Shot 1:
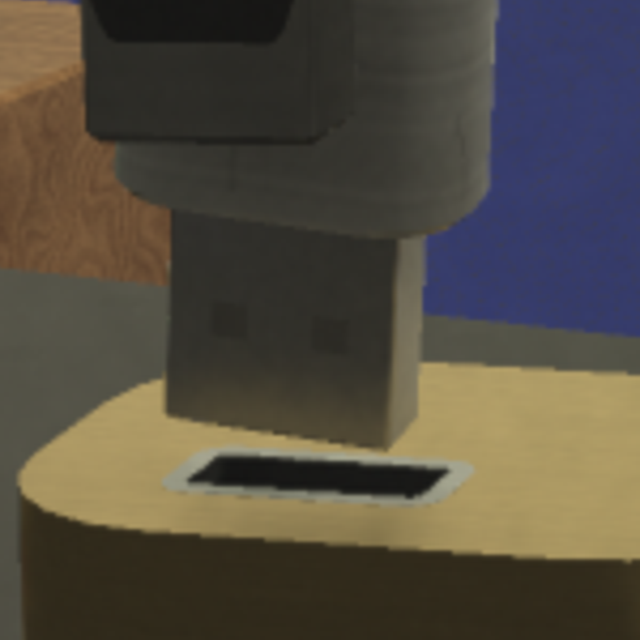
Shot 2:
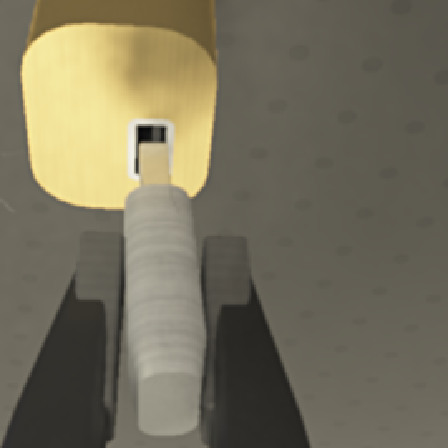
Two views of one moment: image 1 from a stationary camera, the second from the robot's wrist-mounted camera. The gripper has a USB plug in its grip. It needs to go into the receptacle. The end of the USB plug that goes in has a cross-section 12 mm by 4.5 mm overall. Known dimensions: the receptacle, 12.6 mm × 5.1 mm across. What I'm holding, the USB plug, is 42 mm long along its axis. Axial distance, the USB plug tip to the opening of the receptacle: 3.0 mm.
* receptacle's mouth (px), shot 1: [318, 476]
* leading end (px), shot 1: [290, 419]
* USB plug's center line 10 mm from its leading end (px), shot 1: [298, 230]
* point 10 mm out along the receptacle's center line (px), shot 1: [314, 280]
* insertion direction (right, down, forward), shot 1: [0.01, 1.00, 0.06]
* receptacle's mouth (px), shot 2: [150, 150]
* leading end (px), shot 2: [153, 169]
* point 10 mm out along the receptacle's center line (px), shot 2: [147, 198]
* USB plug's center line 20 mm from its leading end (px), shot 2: [159, 265]
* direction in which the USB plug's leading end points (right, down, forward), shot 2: [-0.06, -0.61, 0.79]
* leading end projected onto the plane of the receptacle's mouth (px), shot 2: [154, 155]
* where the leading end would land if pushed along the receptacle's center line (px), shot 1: [291, 478]
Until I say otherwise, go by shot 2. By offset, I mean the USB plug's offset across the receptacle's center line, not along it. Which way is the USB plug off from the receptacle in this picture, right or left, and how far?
Right, 0.6 mm
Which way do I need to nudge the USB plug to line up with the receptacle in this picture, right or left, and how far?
Left, 0.6 mm
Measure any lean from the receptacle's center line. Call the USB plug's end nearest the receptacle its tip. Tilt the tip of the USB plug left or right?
Right
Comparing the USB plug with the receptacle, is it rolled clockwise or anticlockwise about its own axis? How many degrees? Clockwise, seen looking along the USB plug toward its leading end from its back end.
1 degree anticlockwise
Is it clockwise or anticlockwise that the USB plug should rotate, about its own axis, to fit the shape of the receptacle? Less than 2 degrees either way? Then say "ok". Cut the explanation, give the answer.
ok
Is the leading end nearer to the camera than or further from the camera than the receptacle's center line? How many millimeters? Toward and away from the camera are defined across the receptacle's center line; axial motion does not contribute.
1.2 mm further
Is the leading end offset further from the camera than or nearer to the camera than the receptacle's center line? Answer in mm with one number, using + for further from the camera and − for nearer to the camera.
1.2
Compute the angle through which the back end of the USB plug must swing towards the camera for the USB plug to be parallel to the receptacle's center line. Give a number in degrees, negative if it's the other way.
-6
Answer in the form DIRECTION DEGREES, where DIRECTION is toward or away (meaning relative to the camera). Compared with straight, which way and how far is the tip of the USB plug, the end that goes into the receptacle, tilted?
away 6
